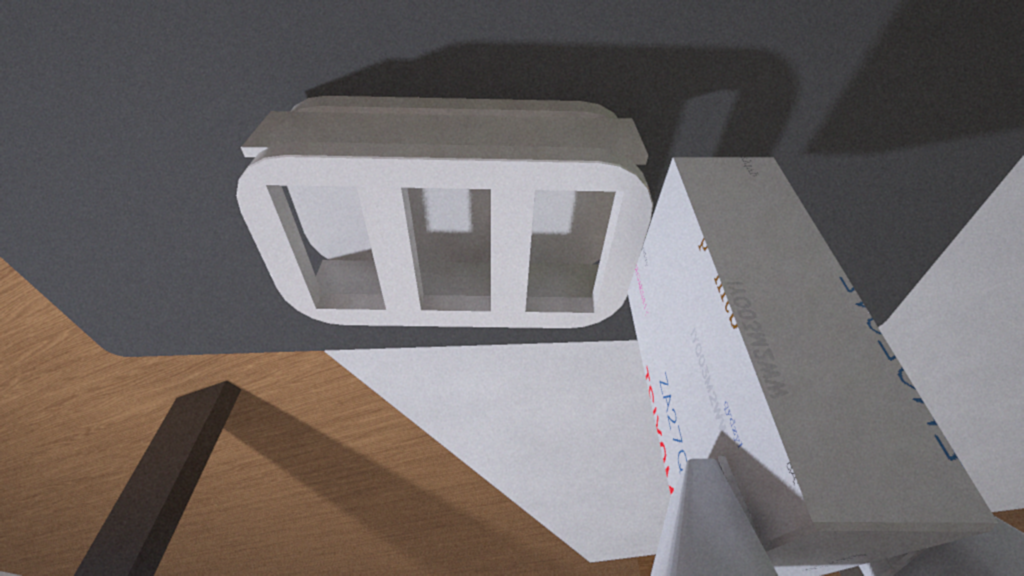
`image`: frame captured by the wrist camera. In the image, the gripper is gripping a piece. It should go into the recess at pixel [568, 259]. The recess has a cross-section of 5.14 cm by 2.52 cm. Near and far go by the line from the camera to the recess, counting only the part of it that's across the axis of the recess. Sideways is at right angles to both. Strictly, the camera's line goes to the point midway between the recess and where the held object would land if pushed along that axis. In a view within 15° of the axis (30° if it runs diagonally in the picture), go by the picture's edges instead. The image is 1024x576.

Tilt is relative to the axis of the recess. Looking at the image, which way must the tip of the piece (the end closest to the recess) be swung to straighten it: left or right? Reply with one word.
left
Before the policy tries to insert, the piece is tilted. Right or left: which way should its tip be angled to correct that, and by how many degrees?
Left, 2 degrees
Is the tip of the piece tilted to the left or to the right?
The tip is tilted to the right.
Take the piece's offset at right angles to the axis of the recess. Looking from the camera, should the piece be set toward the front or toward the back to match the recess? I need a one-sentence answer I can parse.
It should be set toward the back.
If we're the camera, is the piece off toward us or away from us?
toward us
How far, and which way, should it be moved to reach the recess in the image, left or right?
34.7 mm left
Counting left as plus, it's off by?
-34.7 mm
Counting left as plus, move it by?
34.7 mm
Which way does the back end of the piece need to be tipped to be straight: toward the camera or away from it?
The back end needs to be tipped toward the camera.
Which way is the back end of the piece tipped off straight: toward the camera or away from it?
The back end is tipped away from the camera.
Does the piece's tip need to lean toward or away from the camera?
It needs to lean away from the camera.
